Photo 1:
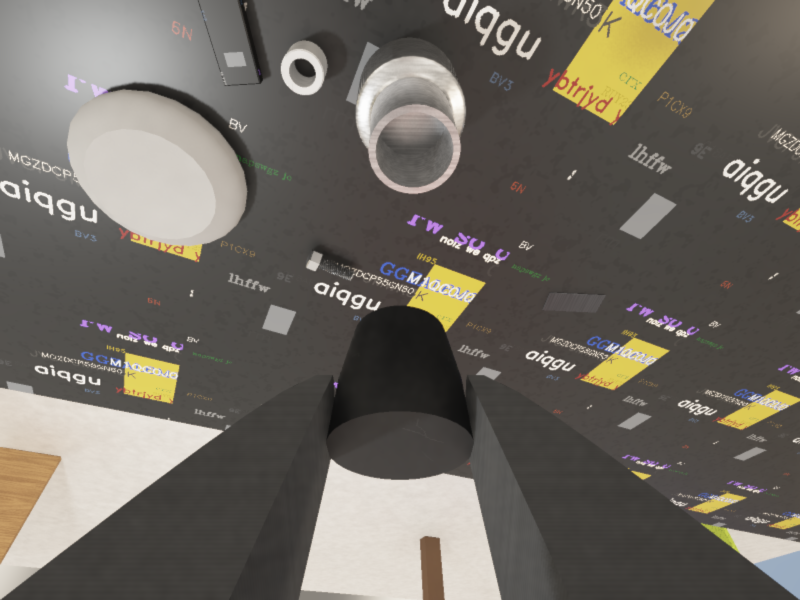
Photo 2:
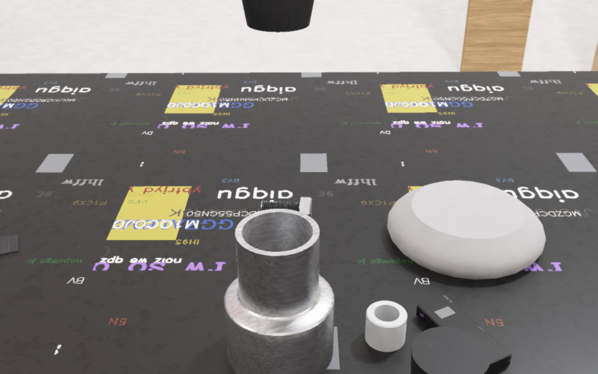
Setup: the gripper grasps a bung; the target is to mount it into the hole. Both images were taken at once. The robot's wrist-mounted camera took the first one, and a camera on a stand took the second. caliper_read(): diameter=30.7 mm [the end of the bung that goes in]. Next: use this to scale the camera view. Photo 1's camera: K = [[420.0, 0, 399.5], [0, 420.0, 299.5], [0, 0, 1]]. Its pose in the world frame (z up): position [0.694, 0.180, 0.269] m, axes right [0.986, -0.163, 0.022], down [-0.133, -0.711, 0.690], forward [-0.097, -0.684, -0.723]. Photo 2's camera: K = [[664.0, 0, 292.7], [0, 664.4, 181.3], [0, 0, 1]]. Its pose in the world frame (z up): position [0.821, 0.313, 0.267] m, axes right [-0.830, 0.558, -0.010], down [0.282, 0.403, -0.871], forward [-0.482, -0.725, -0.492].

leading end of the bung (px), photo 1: (399,337)
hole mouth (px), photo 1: (414,152)
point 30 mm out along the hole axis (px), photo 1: (418,189)
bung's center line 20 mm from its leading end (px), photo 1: (399,400)
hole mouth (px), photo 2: (277,231)
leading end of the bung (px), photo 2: (278,23)
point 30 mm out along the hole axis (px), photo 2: (275,171)
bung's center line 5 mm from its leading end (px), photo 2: (278,11)
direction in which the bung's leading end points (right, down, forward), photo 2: [0.00, 0.88, 0.47]
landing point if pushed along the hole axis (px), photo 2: (282,213)
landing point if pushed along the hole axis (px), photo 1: (395,180)

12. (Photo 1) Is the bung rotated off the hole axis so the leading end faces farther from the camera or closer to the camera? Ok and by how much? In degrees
1 degree closer

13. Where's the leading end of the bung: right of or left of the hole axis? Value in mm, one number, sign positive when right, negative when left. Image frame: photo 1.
-8.7

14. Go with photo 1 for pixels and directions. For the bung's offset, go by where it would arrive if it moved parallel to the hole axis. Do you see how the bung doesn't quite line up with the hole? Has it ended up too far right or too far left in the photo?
It's ended up too far left.

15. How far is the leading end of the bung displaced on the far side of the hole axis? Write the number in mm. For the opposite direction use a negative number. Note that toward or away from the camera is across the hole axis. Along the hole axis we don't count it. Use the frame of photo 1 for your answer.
12.0

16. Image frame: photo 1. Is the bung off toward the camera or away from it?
away
